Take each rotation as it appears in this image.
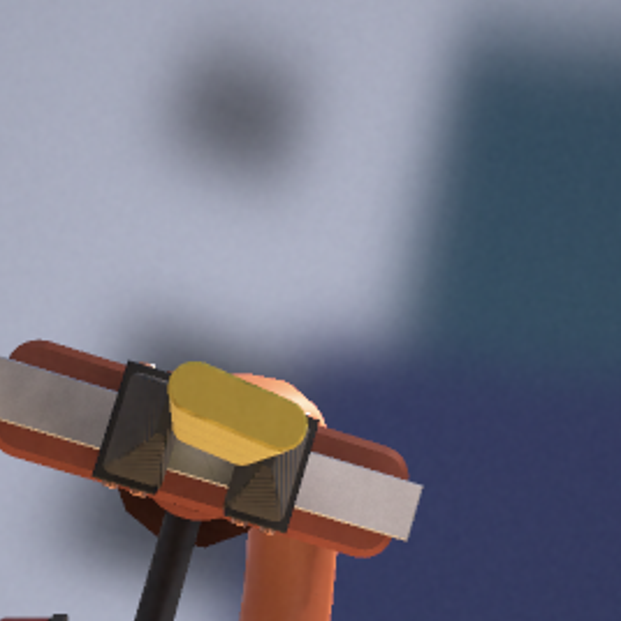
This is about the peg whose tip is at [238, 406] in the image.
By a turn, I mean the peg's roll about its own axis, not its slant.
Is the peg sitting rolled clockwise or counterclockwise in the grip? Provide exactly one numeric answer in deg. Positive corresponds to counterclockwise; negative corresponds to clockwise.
-6.0
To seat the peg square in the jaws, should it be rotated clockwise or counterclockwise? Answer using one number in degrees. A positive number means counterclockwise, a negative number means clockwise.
6.0
